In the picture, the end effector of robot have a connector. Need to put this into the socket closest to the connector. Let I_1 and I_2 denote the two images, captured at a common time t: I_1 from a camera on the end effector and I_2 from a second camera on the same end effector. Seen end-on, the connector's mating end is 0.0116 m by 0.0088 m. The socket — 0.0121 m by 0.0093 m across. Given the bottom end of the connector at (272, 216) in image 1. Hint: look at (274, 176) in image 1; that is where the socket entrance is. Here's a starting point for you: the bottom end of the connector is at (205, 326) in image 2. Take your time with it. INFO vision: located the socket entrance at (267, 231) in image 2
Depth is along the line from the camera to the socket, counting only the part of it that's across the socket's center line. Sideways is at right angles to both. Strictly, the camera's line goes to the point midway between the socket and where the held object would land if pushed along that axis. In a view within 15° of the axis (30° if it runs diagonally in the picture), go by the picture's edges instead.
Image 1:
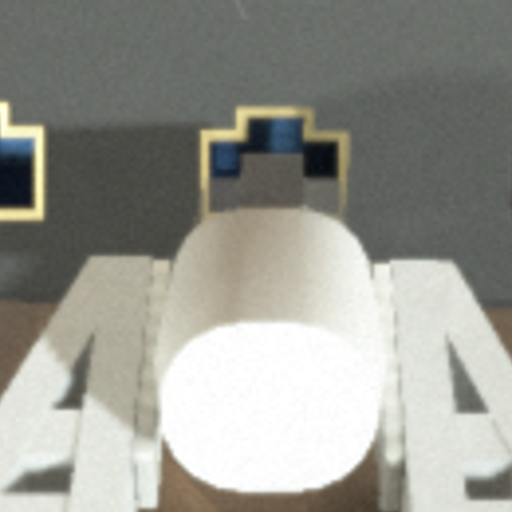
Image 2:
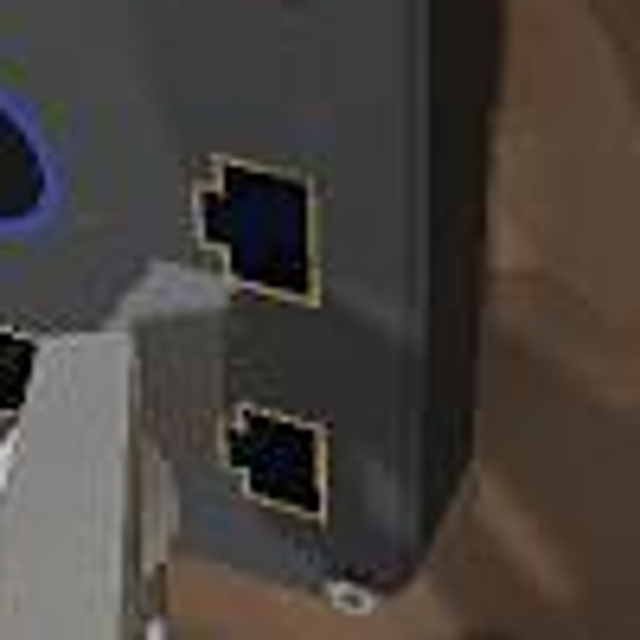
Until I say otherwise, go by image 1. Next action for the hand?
It's lined up and straight, so slide it straight in.
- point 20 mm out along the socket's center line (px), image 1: (271, 249)
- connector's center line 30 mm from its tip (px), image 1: (270, 370)
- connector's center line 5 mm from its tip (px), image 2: (174, 370)
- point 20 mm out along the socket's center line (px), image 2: (147, 404)
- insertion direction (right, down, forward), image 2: [0.49, -0.52, 0.70]
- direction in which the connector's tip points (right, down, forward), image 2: [0.48, -0.51, 0.71]
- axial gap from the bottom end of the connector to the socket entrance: 11.3 mm
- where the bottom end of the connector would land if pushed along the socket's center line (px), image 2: (269, 232)
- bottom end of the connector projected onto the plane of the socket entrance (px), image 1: (273, 178)
